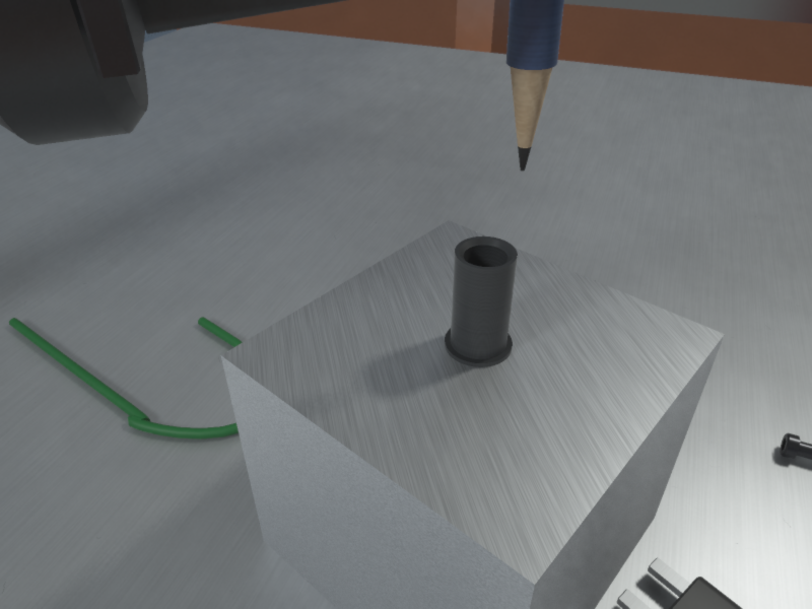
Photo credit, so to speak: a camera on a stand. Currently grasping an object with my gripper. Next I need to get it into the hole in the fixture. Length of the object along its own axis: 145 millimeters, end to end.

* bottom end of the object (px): (522, 170)
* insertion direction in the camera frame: [0.00, 0.80, 0.60]
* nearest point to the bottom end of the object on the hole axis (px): (492, 175)
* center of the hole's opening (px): (485, 252)
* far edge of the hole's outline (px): (487, 240)
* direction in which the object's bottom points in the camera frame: [0.03, 0.80, 0.60]
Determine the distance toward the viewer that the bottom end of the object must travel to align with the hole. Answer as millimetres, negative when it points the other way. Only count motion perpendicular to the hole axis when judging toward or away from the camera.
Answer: 5.3
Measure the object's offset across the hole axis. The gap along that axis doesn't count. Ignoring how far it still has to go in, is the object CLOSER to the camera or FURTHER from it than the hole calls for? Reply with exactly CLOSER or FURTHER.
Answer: FURTHER
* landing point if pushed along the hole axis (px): (513, 246)
